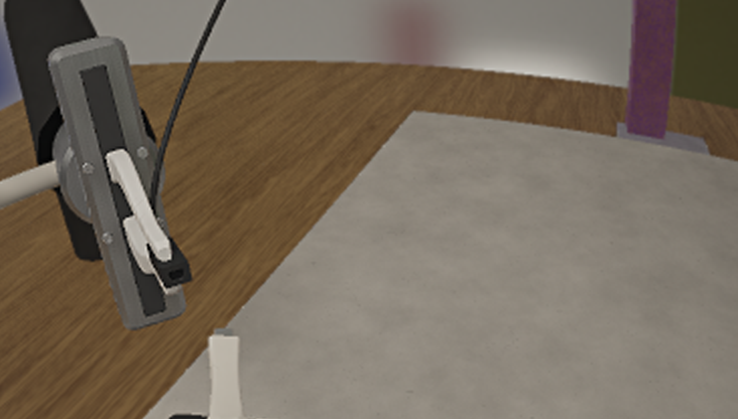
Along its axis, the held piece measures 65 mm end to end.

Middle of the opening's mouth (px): [176, 275]
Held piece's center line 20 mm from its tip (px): [225, 373]
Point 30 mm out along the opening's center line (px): [203, 318]
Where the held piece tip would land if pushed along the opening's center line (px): [185, 271]
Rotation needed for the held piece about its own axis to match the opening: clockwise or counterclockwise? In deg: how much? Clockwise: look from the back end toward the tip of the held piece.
Unclear from this view: probably between 16.0° clockwise and 19.0° counterclockwise. A closer look or another angle would help.
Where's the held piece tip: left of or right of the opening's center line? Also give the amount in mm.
3 mm right
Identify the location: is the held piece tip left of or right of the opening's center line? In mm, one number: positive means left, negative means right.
-3
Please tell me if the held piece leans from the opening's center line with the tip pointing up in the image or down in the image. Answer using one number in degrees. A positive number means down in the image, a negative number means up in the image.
-0.4
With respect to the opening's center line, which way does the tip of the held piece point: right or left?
Right
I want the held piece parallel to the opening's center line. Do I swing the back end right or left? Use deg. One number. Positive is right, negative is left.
16.6
